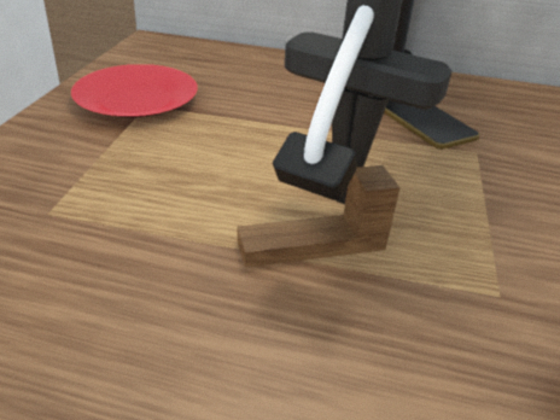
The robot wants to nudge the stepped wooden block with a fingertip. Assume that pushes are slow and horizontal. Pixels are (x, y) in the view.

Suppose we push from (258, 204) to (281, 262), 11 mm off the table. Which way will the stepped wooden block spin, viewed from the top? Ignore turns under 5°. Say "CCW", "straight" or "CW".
CCW
